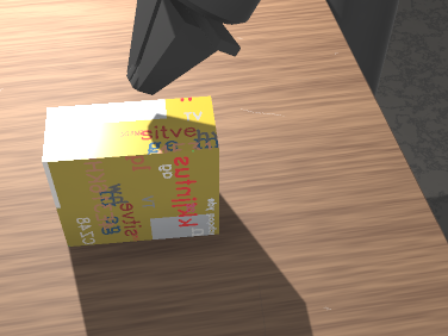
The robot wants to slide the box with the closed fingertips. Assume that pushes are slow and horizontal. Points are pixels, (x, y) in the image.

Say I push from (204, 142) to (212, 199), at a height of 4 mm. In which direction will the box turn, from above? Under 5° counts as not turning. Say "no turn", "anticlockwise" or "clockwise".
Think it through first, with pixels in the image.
In the image, it goes mostly down.
The center of mass is at (137, 173). Projected to the push's height, it's at (142, 209).
The push's line passes right of the center of mass.
Pushing down, right of the center of mass, turns it clockwise.
Answer: clockwise
